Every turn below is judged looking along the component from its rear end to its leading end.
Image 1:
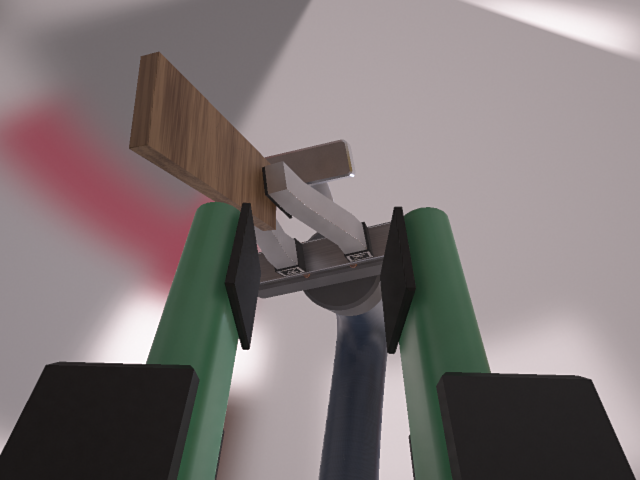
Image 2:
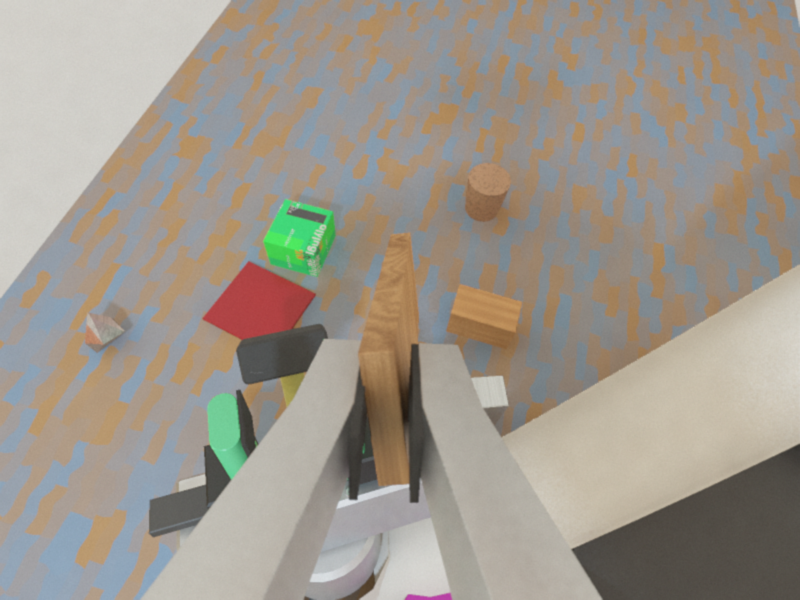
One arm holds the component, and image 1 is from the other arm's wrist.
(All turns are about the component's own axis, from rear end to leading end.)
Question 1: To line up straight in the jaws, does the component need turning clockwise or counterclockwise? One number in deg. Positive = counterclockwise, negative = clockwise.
-9
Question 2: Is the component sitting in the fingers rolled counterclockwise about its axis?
Yes
